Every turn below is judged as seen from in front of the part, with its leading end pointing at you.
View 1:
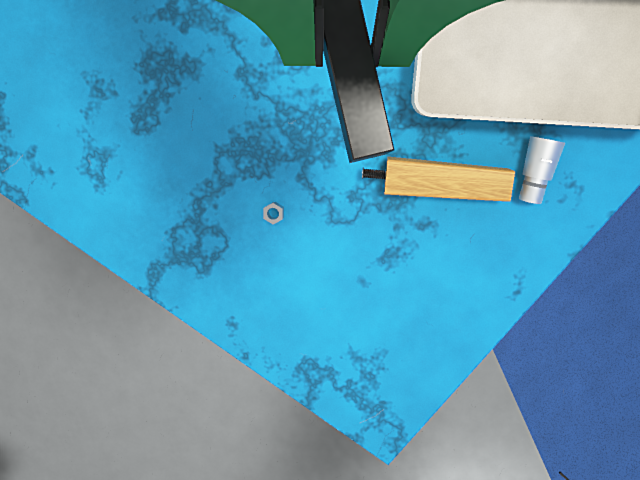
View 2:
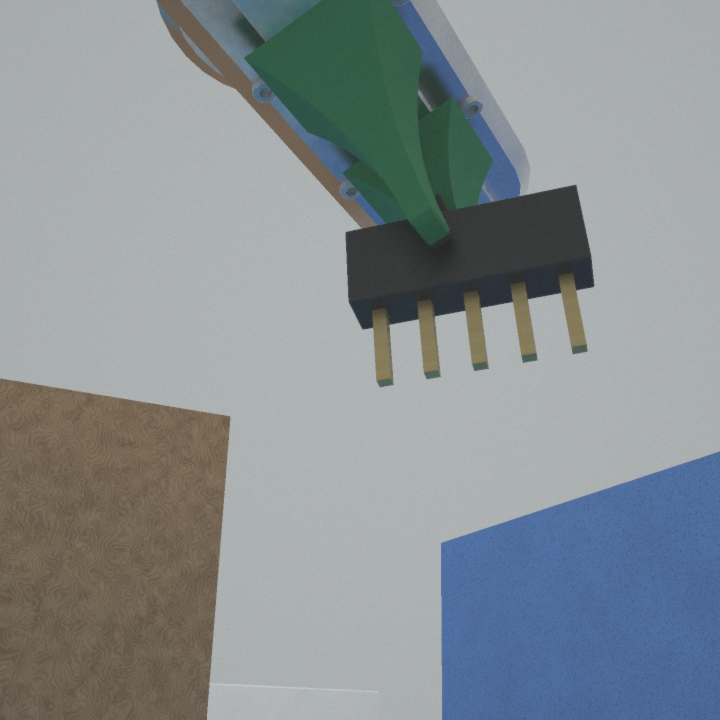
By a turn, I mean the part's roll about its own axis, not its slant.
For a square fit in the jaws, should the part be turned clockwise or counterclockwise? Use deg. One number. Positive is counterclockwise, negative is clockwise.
14.1

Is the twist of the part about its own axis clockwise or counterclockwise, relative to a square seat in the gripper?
Clockwise
